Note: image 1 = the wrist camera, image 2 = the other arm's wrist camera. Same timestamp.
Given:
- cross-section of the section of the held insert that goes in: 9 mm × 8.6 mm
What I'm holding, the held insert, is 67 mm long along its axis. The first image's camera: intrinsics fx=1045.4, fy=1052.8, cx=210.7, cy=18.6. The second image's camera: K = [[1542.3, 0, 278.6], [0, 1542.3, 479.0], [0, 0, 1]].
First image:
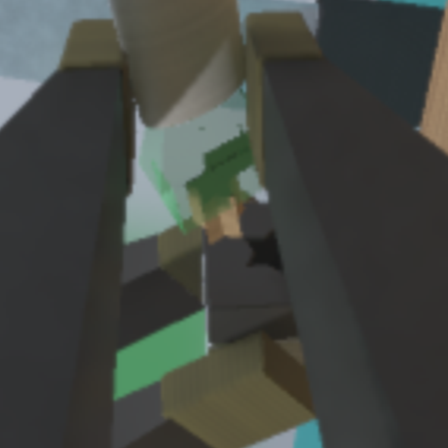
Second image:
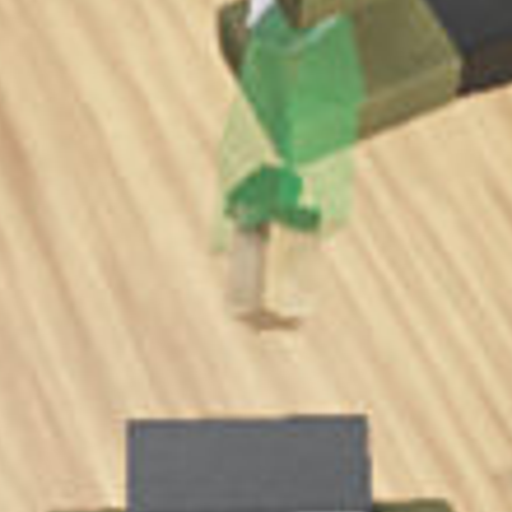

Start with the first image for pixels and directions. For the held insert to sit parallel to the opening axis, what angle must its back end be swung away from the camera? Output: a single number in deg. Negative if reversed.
7

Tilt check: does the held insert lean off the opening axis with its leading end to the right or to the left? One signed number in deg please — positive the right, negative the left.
6

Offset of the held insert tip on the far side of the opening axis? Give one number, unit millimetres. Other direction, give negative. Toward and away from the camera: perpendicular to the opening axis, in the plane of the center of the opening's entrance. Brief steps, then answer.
The first image: leading end at (221, 223), opening at (270, 250)
The second image: leading end at (270, 321), opening at (246, 459)
Let g be the gap along the axis, d the offset away from the first image's camera, and s the offset to the right in the first image
s ≈ -8.9 mm
In the first image it looks 4.1 mm out along the axis: 0.62 g + 0.78 d + 0.03 s = 4.1
In the second image it looks 14.0 mm out along the axis: 0.93 g - 0.03 d - 0.36 s = 14.0
Solving: g = 11.5 mm, d = -3.5 mm
Answer: -3.5

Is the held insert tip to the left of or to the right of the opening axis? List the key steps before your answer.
Leading end at (221, 223), opening at (270, 250)
Gap along the axis ≈ 11.5 mm
Pushed straight in, it lands at (221, 265)
Its miss has a component of 49.1 px to the left
Scale that way ≈ 5.52 px/mm
Offset = 49.1 / 5.52 = 8.9 mm
Answer: Left

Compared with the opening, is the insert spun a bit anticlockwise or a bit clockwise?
anticlockwise

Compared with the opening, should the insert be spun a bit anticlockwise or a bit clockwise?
clockwise
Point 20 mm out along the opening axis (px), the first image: (273, 175)
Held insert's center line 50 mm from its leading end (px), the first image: (180, 24)
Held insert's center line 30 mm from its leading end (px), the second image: (293, 57)
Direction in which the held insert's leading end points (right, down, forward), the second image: [-0.08, 0.97, -0.24]
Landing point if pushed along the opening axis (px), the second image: (274, 425)
